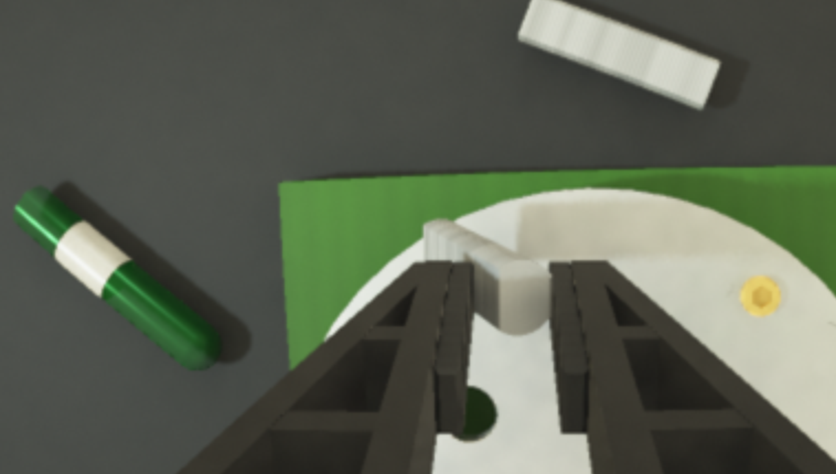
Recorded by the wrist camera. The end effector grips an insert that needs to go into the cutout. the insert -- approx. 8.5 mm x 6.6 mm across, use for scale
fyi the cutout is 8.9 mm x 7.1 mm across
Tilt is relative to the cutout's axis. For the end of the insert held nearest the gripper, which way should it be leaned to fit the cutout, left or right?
left
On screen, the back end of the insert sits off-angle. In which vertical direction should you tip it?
Up
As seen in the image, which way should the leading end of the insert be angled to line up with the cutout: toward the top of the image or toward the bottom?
bottom
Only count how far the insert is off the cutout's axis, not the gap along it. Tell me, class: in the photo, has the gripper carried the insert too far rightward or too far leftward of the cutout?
It has carried it too far leftward.
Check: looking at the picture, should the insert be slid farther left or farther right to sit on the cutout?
Farther right
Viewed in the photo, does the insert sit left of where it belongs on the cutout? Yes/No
Yes
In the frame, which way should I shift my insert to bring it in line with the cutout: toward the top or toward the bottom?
bottom
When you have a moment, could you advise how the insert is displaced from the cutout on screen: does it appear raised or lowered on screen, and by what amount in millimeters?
Raised, 26.3 mm
